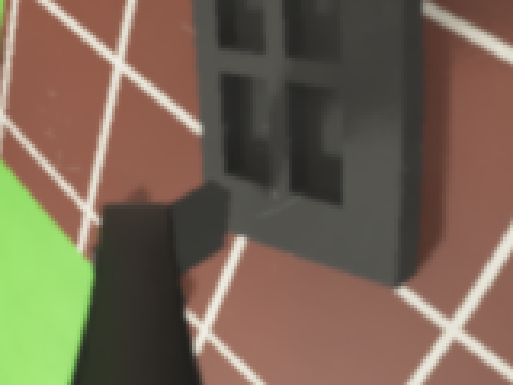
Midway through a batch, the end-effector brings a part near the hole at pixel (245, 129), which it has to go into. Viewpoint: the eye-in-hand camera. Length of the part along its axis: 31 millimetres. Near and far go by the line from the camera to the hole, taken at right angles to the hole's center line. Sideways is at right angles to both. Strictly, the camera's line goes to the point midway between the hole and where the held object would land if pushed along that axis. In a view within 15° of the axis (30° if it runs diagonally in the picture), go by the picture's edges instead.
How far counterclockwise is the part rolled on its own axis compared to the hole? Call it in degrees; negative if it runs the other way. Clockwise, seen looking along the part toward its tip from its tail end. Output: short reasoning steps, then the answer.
Across its tip, its midline runs from [210, 207] to [229, 219]
Matched to the hole, that would run from [210, 210] to [229, 216]
So it's rolled about 15° clockwise
So: -15
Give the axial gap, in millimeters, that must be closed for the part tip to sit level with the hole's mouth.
8.6 mm
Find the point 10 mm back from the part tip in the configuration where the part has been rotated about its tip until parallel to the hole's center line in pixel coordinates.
[183, 229]
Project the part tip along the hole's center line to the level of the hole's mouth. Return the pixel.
[248, 199]
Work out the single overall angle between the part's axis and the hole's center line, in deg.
7
